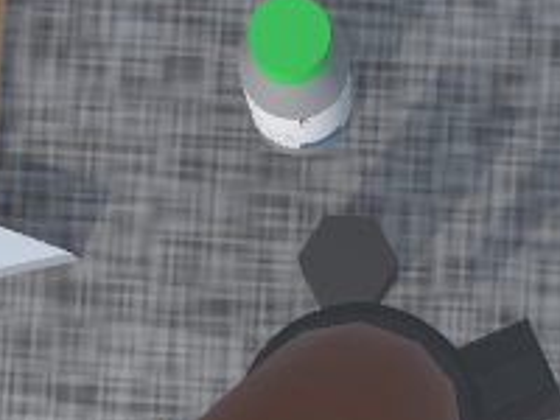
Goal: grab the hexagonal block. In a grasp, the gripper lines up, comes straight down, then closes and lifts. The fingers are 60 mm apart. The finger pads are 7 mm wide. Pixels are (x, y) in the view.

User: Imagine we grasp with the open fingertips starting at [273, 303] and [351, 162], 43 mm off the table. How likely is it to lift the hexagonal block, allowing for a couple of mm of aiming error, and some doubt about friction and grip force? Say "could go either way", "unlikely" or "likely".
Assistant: could go either way
